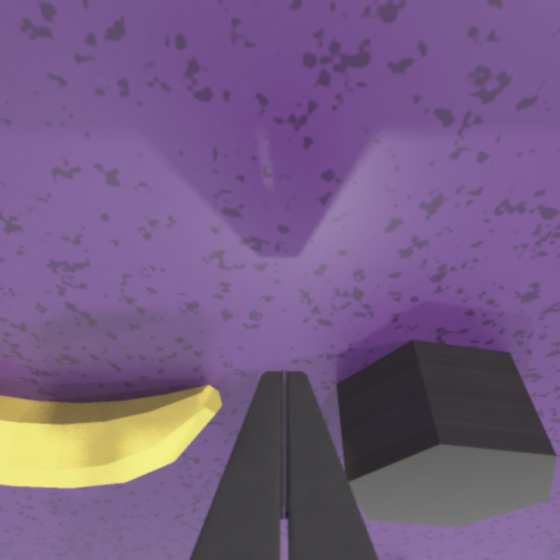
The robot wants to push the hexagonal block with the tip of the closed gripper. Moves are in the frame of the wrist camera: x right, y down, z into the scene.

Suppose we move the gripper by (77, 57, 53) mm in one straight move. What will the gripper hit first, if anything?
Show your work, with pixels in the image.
Path of the gripper's tip: (284, 375) to (479, 490)
Height above the table: 32 mm to 32 mm
After 44 mm, a finger hits the hexagonal block at (407, 458).
Answer: The hexagonal block
